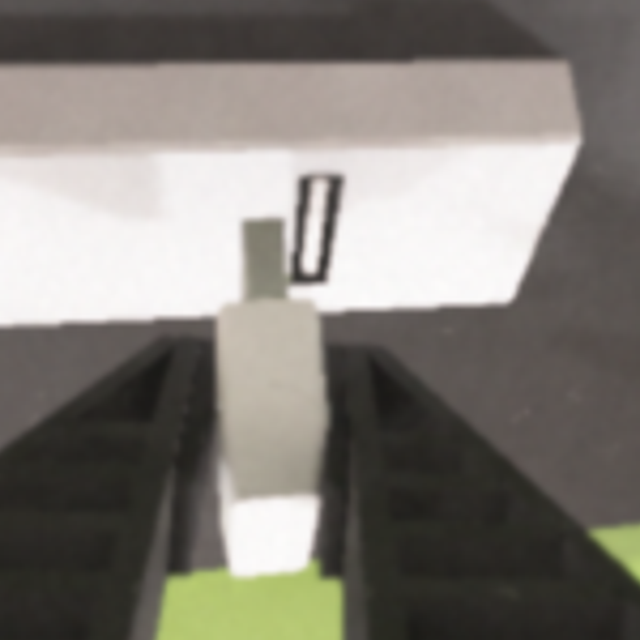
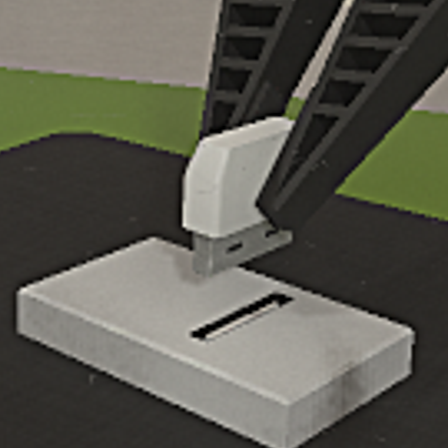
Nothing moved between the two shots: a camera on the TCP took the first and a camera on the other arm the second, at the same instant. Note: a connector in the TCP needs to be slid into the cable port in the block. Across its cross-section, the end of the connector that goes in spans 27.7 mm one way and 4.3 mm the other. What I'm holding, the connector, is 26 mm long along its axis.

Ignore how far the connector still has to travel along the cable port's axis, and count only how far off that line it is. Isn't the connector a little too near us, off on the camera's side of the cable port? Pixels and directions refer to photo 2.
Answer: No
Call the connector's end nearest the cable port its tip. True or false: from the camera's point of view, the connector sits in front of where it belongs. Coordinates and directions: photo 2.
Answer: False
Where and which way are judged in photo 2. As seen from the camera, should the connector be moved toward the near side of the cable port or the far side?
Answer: near
